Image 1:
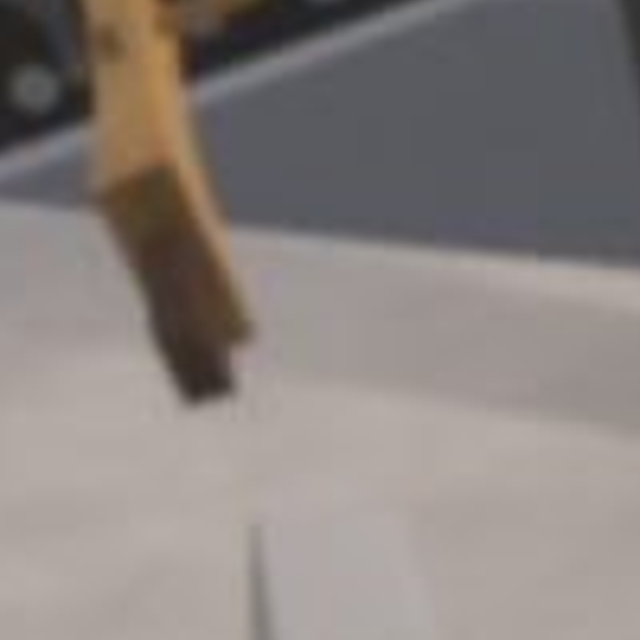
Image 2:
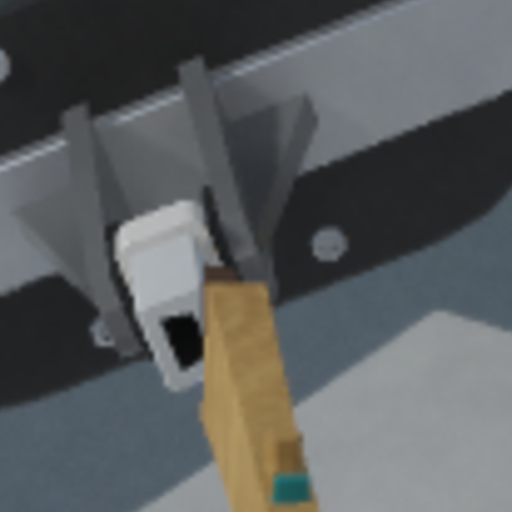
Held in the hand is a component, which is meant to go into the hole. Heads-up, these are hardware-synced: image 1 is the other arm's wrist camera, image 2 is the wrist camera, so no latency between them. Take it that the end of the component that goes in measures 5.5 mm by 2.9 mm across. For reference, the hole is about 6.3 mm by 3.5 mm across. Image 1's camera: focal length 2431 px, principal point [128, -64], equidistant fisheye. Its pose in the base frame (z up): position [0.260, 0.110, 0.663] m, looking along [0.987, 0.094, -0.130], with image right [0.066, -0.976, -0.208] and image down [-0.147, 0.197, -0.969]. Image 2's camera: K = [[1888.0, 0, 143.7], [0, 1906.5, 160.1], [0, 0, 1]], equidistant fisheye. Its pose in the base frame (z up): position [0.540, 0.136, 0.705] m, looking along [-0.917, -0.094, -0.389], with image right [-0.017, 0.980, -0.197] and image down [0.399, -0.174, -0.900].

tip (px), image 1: [194, 369]
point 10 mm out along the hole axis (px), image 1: [302, 504]
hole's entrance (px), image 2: [186, 339]
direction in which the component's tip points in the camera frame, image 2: [-0.06, -0.29, 0.95]
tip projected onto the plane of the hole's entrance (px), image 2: [209, 250]
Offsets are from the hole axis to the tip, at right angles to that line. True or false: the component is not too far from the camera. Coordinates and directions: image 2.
True
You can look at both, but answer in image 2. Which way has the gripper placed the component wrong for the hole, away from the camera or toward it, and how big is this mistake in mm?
Toward the camera, 9 mm.
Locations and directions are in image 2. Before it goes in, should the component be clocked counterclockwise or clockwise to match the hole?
counterclockwise
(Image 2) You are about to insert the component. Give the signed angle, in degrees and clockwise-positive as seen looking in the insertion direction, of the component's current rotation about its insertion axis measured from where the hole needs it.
+23°
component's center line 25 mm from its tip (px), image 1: [164, 213]
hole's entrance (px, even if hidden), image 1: [322, 597]
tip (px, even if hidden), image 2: [216, 287]
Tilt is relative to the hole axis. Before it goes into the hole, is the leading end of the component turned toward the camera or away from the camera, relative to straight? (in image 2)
toward
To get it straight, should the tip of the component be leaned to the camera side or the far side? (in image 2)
Lean it 2° to the far side.
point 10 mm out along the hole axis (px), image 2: [191, 377]
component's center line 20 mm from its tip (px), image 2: [238, 372]
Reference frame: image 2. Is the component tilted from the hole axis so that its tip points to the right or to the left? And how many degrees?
1° left
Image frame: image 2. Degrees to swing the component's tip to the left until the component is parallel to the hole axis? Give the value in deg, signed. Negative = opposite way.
-1
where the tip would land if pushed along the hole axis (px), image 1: [207, 463]
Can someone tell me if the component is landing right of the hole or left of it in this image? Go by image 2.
It's landing right of it.
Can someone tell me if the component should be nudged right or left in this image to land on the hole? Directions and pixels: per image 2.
It should be nudged left.
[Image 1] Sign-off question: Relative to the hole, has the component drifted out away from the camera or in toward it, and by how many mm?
In toward the camera, 9 mm
